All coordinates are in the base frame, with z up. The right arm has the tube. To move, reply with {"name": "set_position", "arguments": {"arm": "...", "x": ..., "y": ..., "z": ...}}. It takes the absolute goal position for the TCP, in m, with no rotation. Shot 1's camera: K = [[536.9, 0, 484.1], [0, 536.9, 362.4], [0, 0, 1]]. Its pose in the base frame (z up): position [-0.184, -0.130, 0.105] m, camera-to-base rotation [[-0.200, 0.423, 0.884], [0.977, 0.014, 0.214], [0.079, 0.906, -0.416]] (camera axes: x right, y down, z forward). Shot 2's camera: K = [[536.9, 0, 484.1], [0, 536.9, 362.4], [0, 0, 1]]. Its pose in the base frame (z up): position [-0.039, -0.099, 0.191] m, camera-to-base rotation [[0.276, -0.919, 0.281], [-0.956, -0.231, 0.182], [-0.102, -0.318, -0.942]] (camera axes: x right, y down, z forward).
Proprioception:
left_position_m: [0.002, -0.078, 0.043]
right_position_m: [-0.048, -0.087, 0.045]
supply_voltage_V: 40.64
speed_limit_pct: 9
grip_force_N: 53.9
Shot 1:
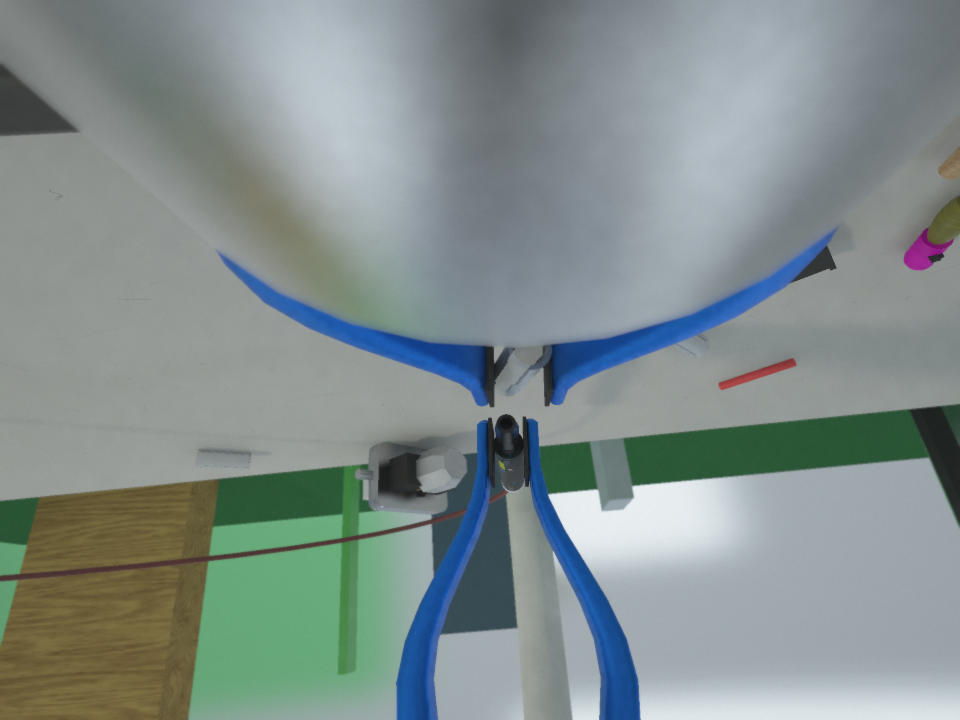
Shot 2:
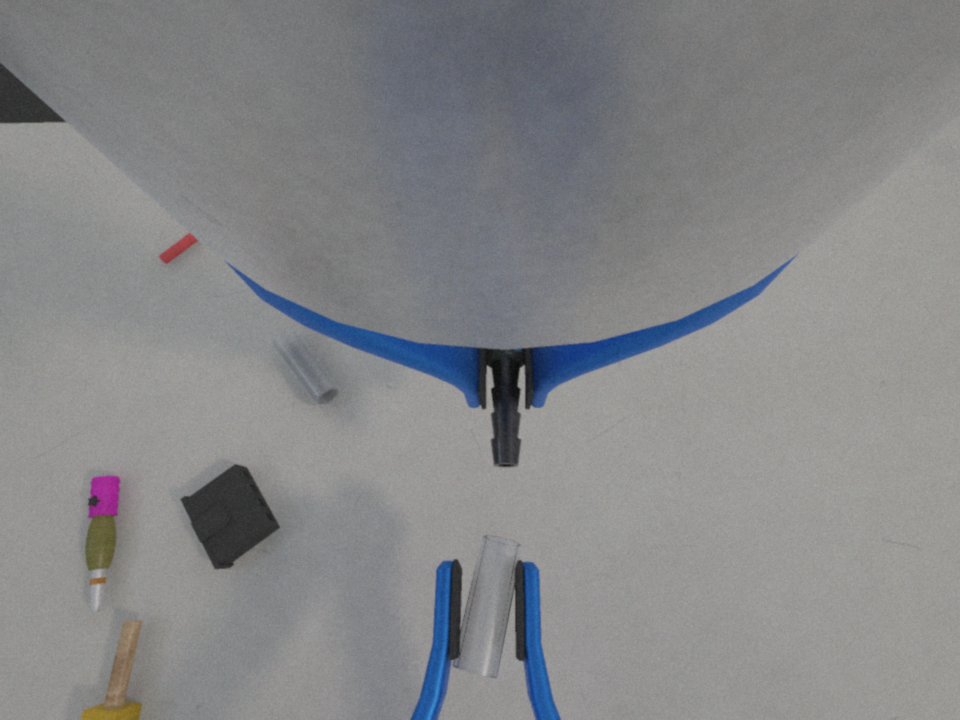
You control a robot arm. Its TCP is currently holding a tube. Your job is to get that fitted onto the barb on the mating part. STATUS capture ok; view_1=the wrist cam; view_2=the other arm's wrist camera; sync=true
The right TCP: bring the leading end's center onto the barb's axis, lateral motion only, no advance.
{"name": "set_position", "arguments": {"arm": "right", "x": -0.047, "y": -0.088, "z": 0.054}}
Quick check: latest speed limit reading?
9%
